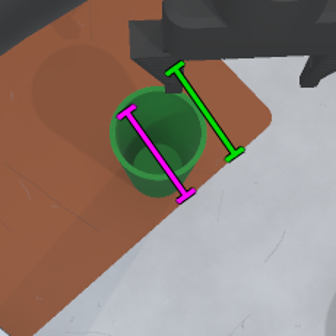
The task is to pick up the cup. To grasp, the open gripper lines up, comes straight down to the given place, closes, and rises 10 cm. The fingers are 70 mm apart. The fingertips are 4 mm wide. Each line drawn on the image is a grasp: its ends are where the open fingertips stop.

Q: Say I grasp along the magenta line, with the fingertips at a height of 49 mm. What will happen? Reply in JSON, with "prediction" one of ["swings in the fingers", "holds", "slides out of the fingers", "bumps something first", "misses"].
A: {"prediction": "holds"}
